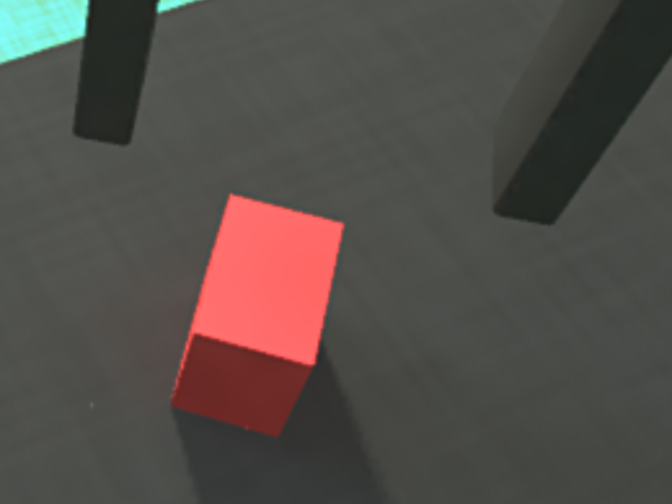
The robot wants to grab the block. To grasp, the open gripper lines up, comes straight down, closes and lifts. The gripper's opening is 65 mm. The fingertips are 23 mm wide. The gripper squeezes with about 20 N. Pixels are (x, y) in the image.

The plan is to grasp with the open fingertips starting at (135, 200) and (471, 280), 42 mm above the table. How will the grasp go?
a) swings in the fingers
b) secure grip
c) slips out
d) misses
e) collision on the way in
d
